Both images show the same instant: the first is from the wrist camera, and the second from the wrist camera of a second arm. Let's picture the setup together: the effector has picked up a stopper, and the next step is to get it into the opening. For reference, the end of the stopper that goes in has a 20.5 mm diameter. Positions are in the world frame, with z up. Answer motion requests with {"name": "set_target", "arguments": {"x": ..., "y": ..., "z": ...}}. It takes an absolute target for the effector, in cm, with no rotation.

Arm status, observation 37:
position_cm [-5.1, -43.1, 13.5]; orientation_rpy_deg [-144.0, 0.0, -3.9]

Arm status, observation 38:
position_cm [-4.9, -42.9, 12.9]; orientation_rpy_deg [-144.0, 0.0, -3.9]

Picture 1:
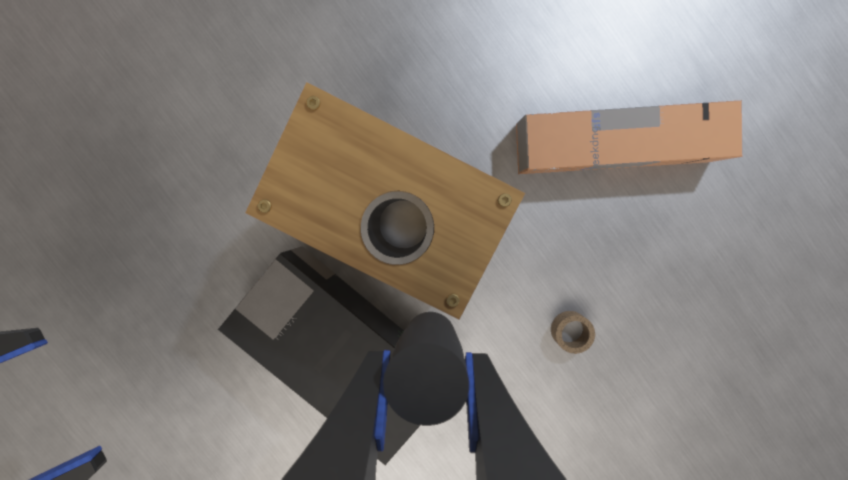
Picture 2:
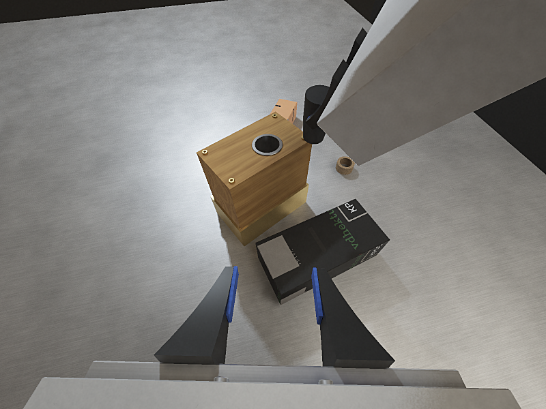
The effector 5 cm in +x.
{"name": "set_target", "arguments": {"x": 0.1, "y": -42.9, "z": 12.9}}
